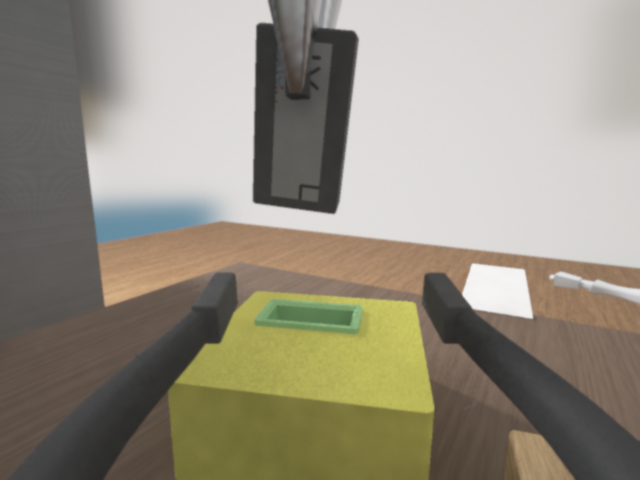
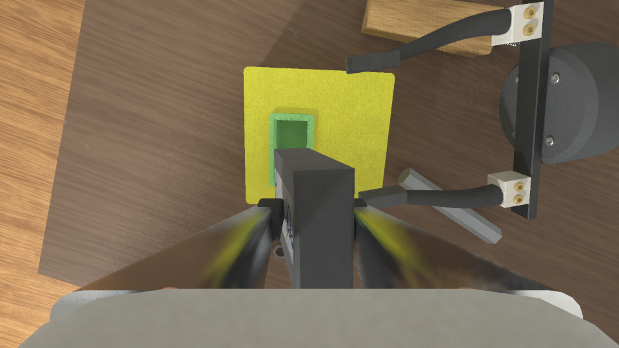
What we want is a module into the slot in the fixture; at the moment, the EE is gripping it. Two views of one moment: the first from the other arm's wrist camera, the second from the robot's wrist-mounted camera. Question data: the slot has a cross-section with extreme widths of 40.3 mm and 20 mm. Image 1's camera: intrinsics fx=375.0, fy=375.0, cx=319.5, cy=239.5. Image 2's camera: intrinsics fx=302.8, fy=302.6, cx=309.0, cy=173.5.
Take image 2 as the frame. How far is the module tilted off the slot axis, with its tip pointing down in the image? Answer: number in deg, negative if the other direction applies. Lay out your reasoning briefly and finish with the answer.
Tip at [291, 185]
50 mm back along its center line: [311, 215]
If it were straight, that would be at [283, 232]
The difference has a component of 15.3 px up in the image
At about 2.73 px/mm, that's 15.3 / 2.73 = 5.6 mm
Its tail end leans asin(5.6 / 50) = 6° that way, so its tip points down in the image
So: 6
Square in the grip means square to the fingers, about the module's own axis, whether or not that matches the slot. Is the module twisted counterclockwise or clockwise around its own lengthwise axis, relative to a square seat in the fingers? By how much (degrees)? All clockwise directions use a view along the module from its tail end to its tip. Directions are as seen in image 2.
counterclockwise, 1°
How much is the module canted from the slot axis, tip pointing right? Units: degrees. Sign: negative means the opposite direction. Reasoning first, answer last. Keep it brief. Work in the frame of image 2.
Tip at [291, 185]
50 mm back along its center line: [311, 215]
If it were straight, that would be at [283, 232]
The difference has a component of 28.0 px right
At about 2.99 px/mm, that's 28.0 / 2.99 = 9.4 mm
Its tail end leans asin(9.4 / 50) = 11° that way, so its tip points left
So: -11
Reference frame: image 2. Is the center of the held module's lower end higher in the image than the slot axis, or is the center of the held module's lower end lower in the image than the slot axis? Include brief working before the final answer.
Tip at [291, 185], slot at [291, 151]
Gap along the axis ≈ 53.3 mm
Pushed straight in, it lands at [296, 160]
Its miss has a component of 8.4 px down in the image
Scale that way ≈ 1.48 px/mm
Offset = 8.4 / 1.48 = 5.7 mm
So: lower
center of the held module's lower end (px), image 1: [297, 204]
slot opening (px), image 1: [310, 312]
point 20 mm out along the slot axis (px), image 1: [310, 273]
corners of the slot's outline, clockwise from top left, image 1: [277, 302], [353, 307], [349, 324], [264, 317]
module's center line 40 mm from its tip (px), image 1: [304, 111]
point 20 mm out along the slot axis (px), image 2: [289, 158]
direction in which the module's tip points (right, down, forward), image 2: [-0.19, -0.17, 0.97]
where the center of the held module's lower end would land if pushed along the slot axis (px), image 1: [298, 314]
